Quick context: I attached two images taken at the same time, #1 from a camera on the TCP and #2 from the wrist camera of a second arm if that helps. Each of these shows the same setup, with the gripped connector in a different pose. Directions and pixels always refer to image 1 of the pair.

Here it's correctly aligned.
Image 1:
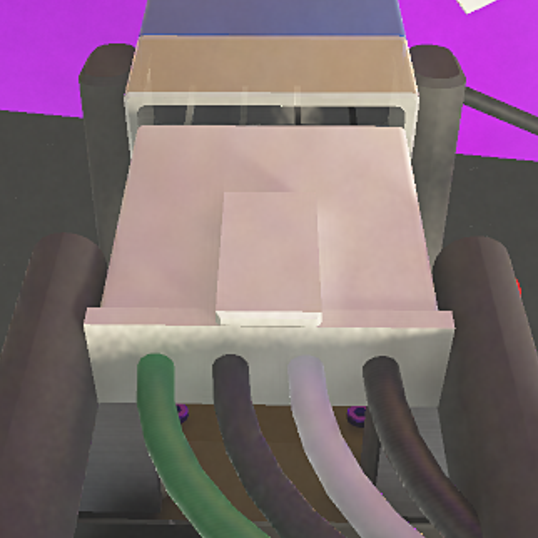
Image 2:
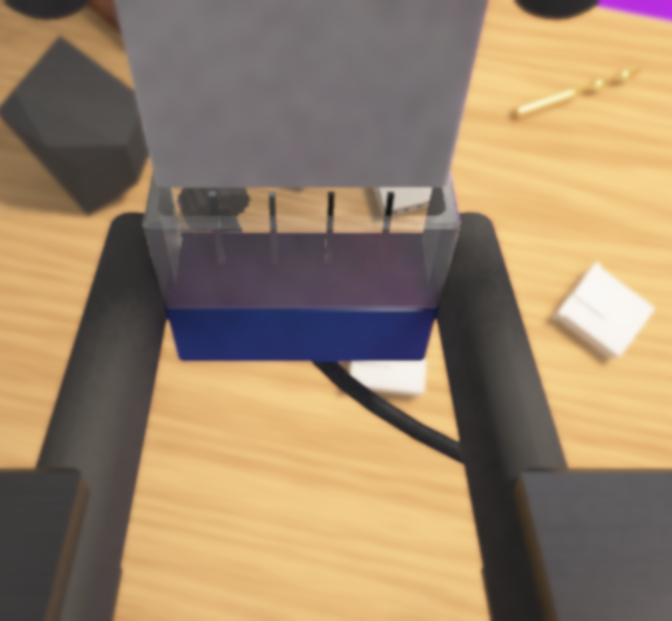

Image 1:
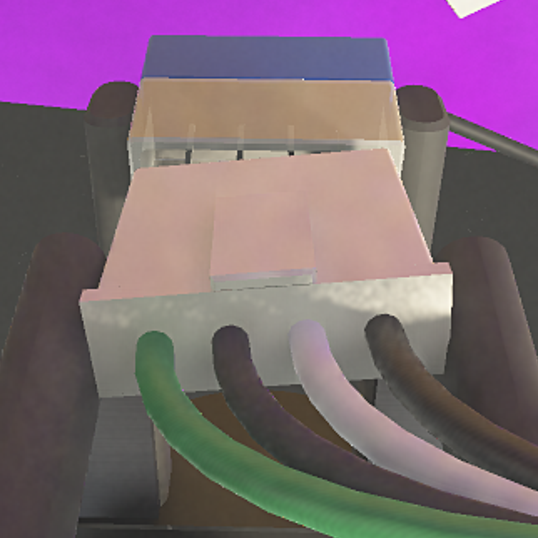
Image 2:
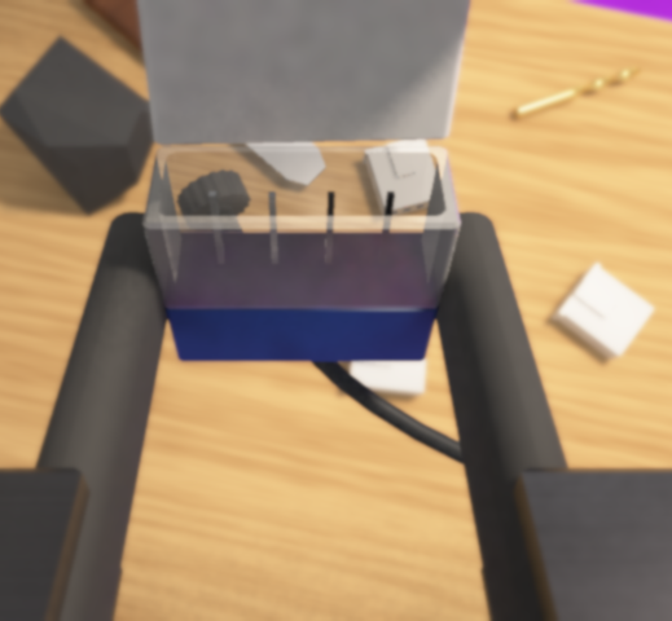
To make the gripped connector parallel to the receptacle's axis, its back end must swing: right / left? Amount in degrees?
1° left

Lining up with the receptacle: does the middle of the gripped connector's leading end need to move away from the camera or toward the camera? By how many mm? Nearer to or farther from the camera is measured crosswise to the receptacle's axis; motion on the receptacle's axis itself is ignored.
2.4 mm away

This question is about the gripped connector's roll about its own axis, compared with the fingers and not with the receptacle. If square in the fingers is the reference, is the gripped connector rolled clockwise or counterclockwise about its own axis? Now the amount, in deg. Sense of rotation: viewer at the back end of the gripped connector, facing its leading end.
5° counterclockwise

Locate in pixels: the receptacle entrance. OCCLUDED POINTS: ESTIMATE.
[265, 185]

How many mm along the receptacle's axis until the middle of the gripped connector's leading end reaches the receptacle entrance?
5.2 mm
